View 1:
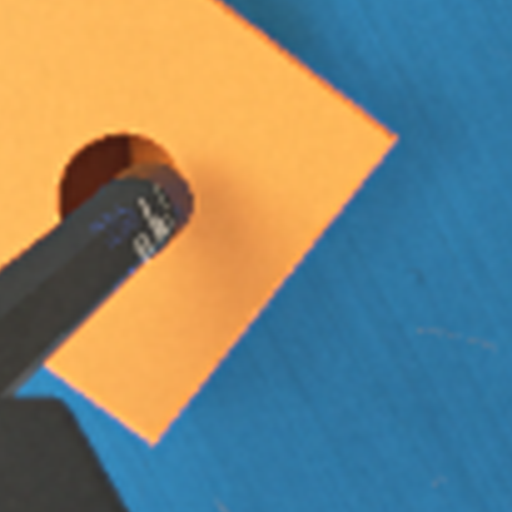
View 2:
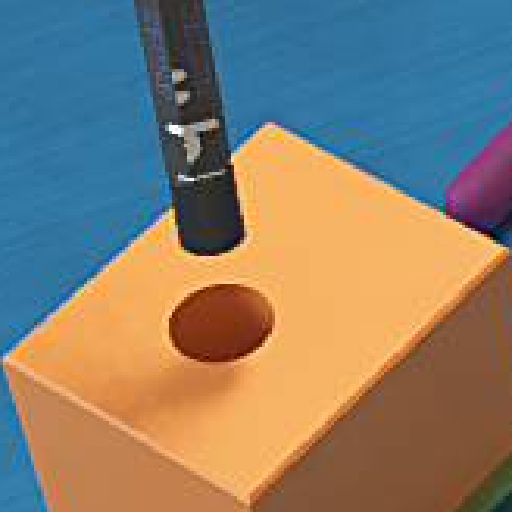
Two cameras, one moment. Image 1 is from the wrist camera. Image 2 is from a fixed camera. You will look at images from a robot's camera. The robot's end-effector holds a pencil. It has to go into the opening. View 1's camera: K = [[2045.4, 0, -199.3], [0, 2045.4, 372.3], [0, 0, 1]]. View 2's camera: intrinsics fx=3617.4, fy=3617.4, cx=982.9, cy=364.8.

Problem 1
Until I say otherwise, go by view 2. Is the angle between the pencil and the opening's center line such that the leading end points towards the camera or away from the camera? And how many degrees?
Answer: towards, 21 degrees

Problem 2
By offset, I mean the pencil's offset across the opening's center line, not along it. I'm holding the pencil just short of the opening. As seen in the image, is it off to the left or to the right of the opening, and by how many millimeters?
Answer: To the right, 1.6 mm

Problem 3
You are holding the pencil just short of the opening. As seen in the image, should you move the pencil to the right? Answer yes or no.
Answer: No

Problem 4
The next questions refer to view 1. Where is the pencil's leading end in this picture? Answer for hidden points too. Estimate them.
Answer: (153, 201)

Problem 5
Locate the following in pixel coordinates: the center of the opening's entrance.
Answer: (120, 196)

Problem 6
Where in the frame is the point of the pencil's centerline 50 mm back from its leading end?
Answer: (56, 286)

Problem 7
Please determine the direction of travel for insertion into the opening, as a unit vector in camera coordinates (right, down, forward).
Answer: [0.00, -0.21, 0.98]

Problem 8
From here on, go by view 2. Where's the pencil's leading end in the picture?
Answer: (213, 244)

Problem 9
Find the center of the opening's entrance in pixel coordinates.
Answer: (221, 323)

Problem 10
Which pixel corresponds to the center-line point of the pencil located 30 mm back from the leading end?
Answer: (181, 70)

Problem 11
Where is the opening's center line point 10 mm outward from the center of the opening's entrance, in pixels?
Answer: (211, 281)

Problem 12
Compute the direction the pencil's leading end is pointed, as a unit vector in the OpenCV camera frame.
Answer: [0.06, 0.88, 0.47]

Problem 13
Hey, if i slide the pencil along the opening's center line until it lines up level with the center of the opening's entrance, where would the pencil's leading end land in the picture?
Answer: (233, 327)

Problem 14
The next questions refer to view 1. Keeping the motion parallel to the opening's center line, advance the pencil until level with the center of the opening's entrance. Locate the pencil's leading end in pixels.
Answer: (128, 182)

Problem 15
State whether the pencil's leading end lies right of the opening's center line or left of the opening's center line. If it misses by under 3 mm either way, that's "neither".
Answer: neither
